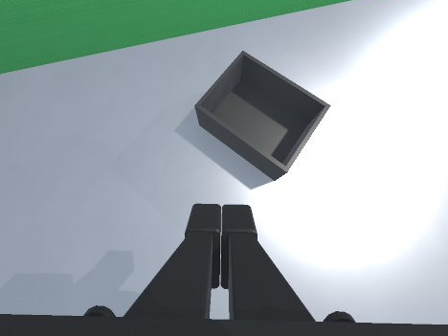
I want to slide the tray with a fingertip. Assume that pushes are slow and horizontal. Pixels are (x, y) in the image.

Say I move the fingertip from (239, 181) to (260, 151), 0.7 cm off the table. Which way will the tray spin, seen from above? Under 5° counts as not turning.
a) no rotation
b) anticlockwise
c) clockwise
b
